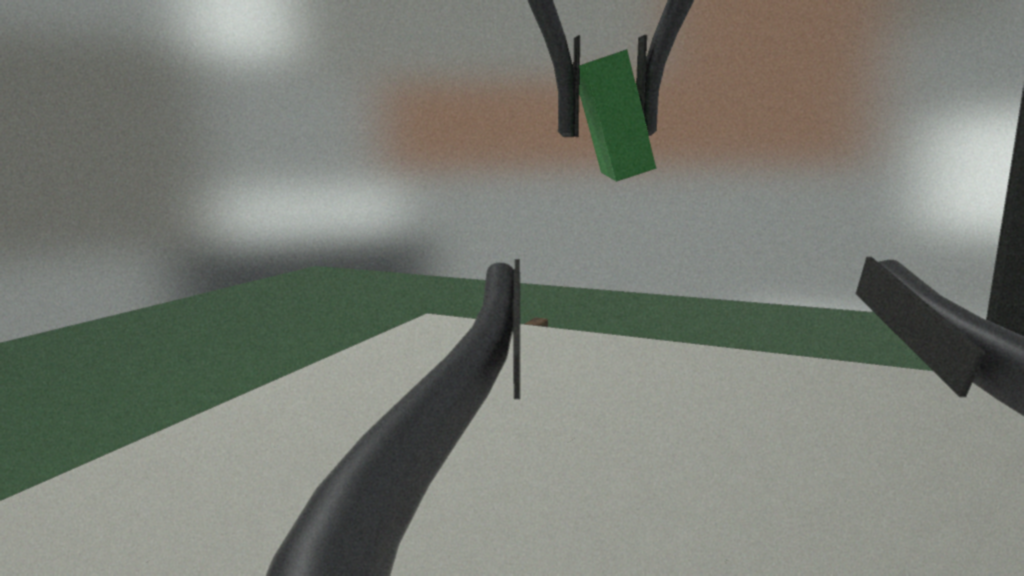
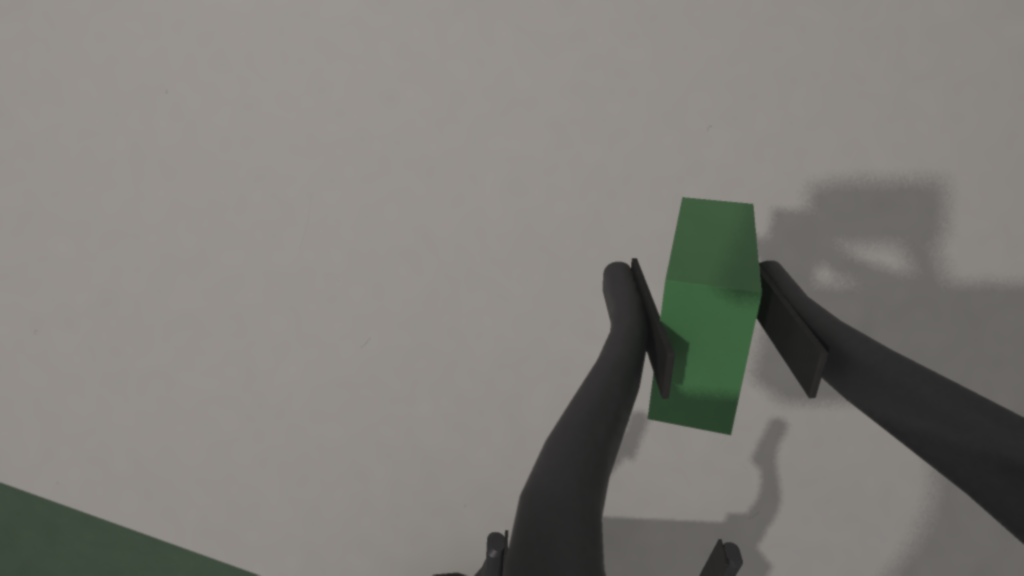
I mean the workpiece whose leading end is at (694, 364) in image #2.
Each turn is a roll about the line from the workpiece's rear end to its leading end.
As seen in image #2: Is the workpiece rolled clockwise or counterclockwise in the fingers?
clockwise

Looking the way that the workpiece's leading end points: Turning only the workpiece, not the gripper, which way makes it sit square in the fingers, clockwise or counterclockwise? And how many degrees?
17 deg counterclockwise

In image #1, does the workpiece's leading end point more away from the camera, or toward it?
toward

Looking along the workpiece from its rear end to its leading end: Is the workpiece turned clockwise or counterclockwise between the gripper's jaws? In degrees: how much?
17 deg clockwise

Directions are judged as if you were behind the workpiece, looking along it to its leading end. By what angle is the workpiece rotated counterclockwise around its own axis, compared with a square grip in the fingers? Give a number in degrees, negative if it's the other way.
-17
